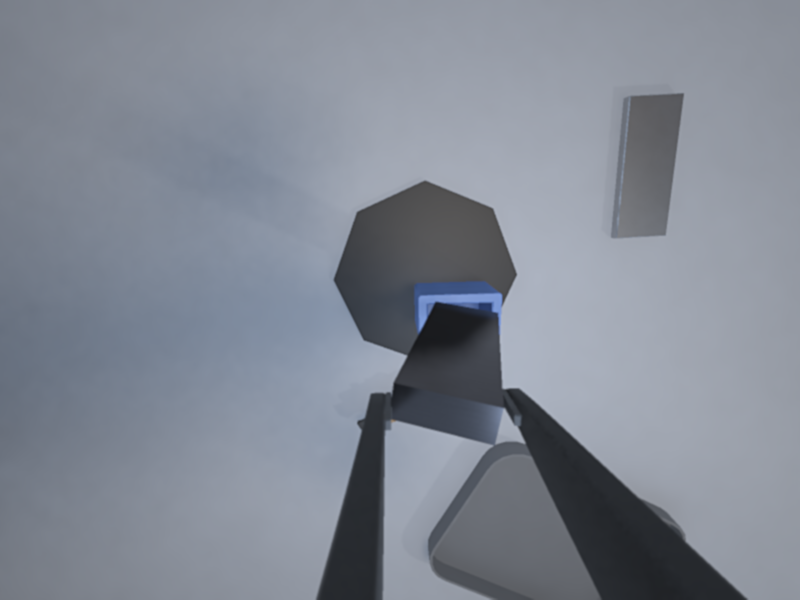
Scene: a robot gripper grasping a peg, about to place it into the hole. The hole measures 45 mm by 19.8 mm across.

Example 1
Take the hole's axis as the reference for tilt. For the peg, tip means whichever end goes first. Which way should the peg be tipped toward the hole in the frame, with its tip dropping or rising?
dropping
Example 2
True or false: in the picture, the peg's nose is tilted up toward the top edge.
True
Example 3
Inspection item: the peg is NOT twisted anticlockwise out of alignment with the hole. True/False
True
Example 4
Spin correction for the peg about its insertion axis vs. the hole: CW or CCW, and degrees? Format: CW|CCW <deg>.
CCW 8
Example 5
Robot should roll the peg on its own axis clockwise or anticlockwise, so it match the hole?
anticlockwise
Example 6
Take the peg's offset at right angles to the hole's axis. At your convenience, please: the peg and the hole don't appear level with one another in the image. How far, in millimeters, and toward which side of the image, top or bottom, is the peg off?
Toward the top, 2.4 mm
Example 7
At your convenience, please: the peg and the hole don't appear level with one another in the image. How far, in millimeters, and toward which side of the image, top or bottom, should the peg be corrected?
Toward the bottom, 2.4 mm
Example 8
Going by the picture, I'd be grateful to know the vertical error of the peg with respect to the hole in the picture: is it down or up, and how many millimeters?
Up, 2.4 mm
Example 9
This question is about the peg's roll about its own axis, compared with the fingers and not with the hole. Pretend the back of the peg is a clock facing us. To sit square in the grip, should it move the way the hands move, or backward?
It should move backward, 8°.
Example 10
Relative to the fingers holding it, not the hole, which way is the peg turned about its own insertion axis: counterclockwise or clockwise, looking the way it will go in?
Clockwise
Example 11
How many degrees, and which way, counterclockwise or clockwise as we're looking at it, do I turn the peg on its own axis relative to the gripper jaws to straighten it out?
8 degrees counterclockwise
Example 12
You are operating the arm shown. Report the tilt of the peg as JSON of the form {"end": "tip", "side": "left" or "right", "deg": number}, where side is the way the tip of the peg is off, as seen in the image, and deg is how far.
{"end": "tip", "side": "right", "deg": 15}
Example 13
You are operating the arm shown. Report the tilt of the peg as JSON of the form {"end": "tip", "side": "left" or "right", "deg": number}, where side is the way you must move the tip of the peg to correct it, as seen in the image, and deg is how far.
{"end": "tip", "side": "left", "deg": 15}
